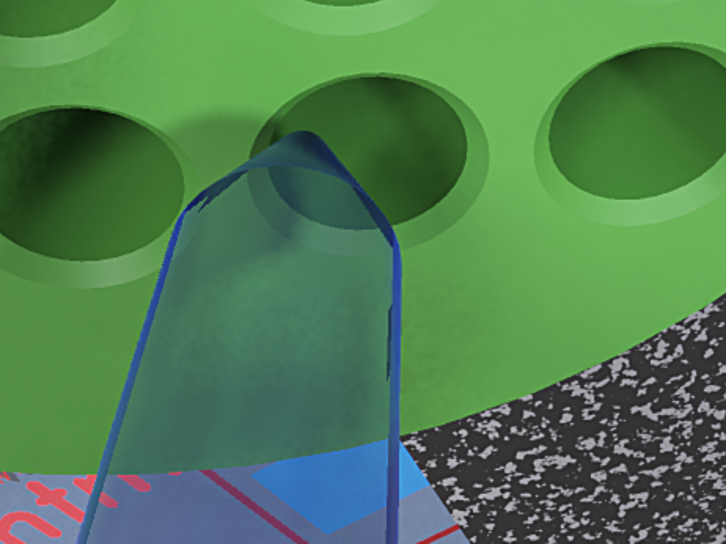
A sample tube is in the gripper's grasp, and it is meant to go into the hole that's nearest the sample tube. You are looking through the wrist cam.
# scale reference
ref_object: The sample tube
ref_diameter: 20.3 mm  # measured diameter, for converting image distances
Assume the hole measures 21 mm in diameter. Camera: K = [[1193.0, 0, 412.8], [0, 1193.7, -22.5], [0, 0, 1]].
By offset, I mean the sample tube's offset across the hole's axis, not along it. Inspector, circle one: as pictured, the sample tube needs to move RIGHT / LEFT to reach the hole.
Right
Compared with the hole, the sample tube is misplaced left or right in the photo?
Left
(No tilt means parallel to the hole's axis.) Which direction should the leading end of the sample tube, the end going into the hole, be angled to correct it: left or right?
left
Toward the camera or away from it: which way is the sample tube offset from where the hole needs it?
Toward
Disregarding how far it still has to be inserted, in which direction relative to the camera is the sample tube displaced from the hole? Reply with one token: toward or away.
toward
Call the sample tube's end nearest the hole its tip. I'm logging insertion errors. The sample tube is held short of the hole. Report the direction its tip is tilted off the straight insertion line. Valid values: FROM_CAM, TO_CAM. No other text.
FROM_CAM
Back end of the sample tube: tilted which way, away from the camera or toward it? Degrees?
Toward the camera, 9.3°
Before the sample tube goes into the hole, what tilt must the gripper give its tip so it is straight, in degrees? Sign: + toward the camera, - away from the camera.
+9.3°
